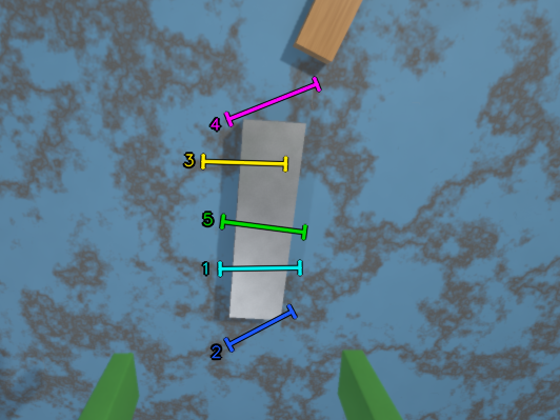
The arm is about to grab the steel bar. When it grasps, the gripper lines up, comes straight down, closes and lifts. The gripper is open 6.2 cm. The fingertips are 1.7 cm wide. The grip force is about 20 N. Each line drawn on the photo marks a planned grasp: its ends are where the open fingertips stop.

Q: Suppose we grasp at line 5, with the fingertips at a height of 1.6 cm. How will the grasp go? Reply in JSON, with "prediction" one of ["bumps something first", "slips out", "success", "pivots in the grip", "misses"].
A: {"prediction": "success"}
